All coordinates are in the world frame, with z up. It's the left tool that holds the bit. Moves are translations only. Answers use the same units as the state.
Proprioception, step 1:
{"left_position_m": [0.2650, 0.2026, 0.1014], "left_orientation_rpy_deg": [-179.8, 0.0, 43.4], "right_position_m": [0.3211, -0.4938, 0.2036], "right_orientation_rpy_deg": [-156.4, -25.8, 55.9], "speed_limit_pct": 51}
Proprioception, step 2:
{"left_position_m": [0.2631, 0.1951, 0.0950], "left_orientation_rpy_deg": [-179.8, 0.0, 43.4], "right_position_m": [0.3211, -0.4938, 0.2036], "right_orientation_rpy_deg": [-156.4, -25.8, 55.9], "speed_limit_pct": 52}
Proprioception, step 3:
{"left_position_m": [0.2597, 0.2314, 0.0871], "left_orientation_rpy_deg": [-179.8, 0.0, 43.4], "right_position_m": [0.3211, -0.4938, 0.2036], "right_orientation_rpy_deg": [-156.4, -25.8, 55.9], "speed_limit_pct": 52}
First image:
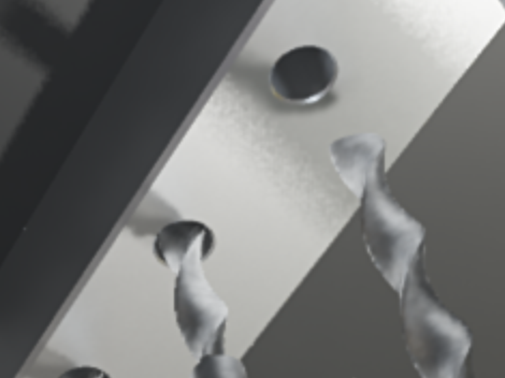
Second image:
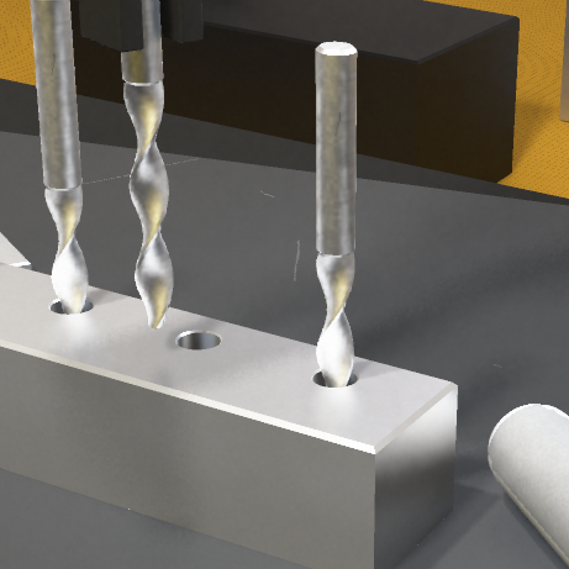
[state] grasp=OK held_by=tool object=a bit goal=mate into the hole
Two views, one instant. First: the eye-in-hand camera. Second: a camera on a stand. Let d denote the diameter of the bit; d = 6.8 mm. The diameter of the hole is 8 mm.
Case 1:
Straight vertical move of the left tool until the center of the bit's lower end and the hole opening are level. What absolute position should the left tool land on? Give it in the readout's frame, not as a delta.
[0.2597, 0.2314, 0.0808]
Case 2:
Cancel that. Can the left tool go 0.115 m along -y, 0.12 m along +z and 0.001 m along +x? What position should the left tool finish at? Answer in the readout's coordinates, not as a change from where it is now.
[0.2607, 0.1164, 0.2071]
